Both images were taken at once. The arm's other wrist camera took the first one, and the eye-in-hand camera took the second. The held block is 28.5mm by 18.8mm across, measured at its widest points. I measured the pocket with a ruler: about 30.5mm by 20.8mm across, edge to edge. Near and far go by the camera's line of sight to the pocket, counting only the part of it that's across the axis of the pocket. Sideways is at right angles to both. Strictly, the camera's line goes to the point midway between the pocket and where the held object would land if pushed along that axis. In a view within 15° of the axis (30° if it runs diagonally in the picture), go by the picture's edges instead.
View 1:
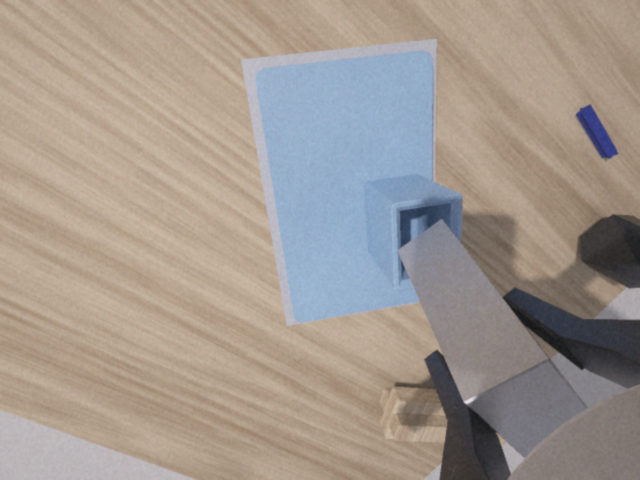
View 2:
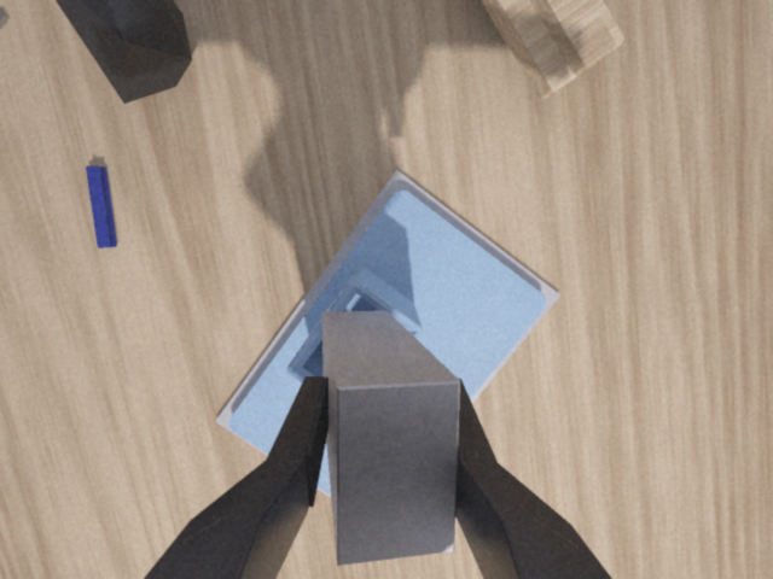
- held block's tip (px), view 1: [440, 259]
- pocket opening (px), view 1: [427, 244]
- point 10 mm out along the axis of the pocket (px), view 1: [438, 254]
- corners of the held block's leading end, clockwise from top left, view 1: [397, 249], [441, 218], [481, 268], [438, 295]
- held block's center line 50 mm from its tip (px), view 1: [506, 367]
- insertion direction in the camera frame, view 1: [-0.14, -0.35, 0.92]
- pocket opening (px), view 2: [354, 351]
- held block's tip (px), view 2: [355, 358]
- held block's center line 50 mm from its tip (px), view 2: [384, 436]
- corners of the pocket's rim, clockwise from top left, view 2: [355, 294], [408, 332], [352, 405], [300, 369]
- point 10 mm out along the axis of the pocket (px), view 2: [352, 361]
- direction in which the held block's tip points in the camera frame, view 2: [-0.18, -0.12, 0.98]
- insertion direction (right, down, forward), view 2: [0.00, -0.16, 0.99]
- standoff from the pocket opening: 11.2 mm
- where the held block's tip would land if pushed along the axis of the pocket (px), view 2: [357, 347]
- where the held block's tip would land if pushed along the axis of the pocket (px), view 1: [427, 248]
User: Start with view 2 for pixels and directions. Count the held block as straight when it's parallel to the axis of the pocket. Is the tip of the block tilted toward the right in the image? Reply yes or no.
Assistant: no
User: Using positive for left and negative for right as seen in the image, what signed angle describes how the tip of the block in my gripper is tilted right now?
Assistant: 9°
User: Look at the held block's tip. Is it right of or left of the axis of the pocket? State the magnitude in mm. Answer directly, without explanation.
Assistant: right, 0.7 mm
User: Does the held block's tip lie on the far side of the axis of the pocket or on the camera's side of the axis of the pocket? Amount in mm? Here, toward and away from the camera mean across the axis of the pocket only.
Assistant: camera's side, 1.3 mm
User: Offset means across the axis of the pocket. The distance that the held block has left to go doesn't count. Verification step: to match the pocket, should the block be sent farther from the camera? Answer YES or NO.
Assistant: YES
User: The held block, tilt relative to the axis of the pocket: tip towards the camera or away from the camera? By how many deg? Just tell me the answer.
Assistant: away, 4°
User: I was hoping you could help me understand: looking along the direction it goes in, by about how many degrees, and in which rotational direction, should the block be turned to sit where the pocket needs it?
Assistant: 36° clockwise
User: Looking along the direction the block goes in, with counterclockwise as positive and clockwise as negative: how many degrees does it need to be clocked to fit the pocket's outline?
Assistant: -36°
